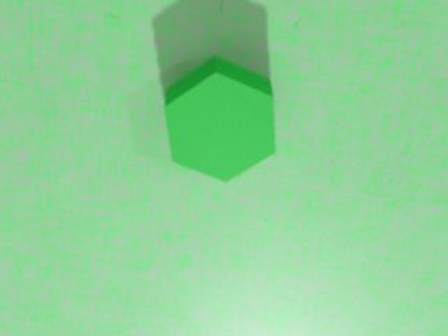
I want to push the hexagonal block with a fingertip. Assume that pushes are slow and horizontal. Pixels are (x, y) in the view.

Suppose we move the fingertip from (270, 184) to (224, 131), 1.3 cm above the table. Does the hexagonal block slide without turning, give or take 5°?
Yes.
